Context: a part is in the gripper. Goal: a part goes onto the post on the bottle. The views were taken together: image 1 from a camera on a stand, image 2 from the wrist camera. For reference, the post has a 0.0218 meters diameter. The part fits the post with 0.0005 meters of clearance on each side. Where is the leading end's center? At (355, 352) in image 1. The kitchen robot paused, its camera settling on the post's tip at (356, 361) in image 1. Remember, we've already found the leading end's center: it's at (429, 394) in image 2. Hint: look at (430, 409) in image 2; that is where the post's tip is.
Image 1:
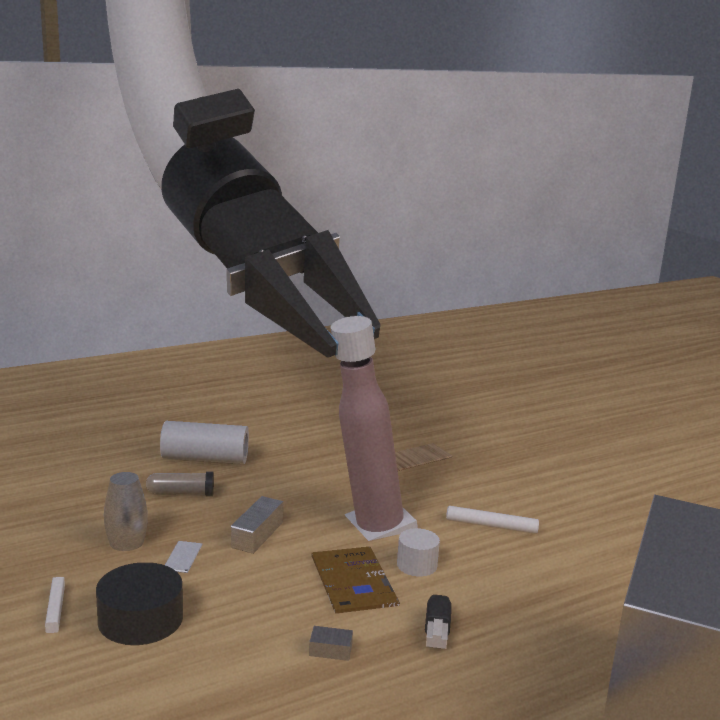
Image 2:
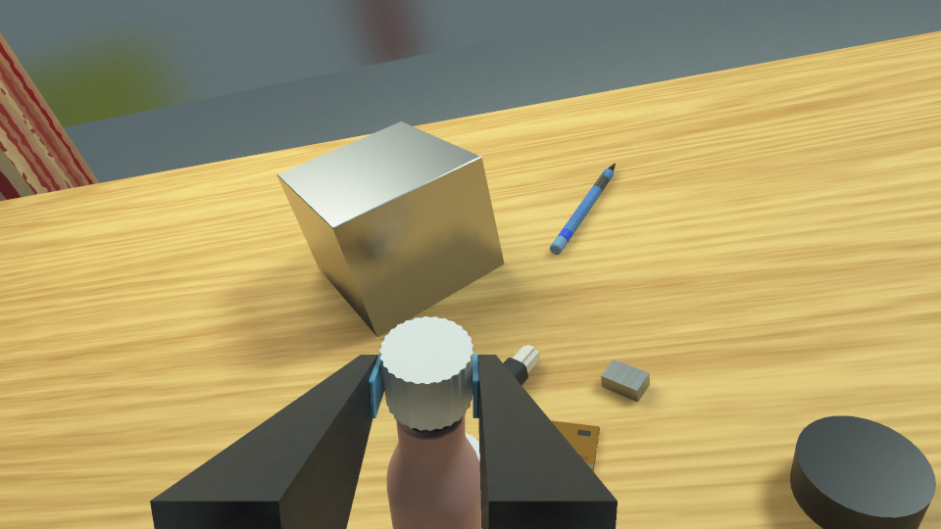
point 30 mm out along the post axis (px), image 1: (349, 319)
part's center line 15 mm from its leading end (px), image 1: (352, 331)
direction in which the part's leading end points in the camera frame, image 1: [0.14, 0.89, 0.43]
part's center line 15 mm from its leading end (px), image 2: (427, 360)
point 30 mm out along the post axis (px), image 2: (425, 340)
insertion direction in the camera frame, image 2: [0.00, 0.80, 0.59]
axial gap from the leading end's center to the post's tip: 6.6 mm
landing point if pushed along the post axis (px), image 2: (430, 408)
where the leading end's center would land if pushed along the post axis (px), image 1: (356, 361)
